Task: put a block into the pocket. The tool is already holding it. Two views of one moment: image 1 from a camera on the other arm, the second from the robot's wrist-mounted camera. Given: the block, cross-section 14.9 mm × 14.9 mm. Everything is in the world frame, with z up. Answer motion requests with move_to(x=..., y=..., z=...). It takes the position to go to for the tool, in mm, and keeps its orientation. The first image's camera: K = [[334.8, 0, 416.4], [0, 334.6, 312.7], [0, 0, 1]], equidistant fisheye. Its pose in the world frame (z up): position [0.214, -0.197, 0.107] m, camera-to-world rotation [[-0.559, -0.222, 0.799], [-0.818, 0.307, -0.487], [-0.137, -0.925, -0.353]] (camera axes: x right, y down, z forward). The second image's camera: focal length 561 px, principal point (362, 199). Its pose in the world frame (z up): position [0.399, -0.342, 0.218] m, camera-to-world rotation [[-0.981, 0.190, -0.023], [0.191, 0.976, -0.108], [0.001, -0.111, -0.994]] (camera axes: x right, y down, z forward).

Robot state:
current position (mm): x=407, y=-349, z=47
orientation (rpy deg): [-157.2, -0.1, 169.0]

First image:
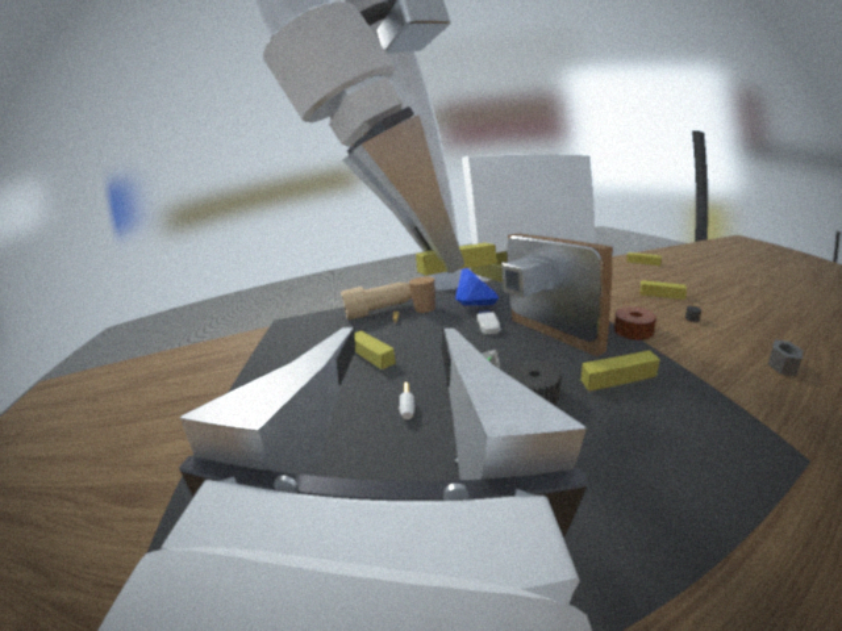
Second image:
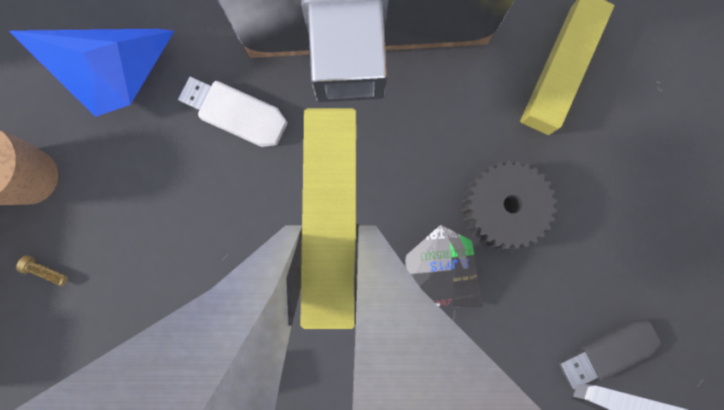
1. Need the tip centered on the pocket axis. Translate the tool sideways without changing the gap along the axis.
move_to(x=401, y=-348, z=21)
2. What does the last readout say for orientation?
[-157.2, -0.1, 169.0]
